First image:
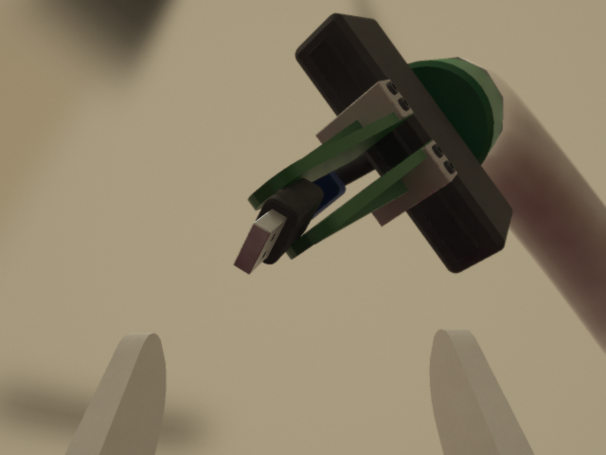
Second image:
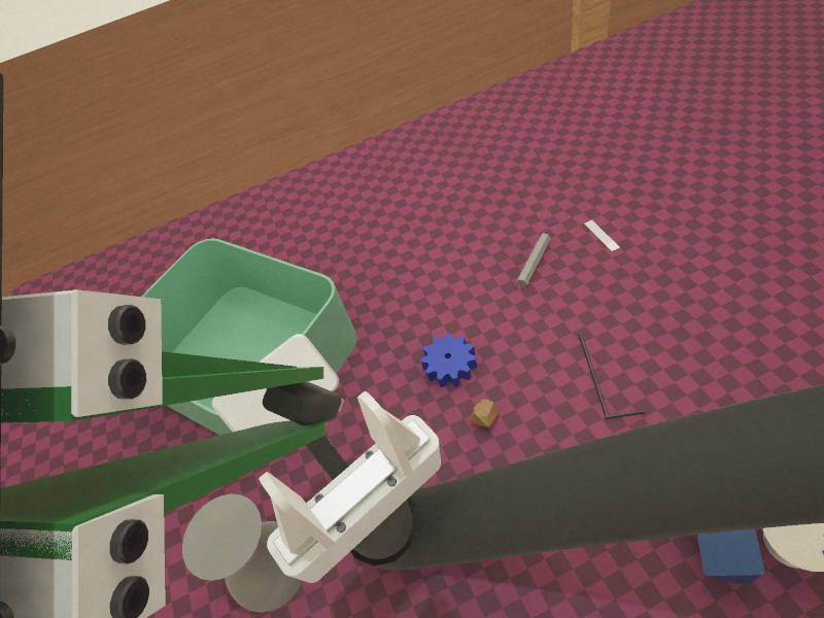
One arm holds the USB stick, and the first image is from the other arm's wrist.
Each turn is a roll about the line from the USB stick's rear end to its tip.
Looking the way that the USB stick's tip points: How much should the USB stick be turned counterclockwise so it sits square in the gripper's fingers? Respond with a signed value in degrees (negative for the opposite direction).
24

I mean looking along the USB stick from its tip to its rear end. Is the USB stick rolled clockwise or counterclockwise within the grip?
counterclockwise

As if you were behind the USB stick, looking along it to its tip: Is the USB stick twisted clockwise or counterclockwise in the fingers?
clockwise
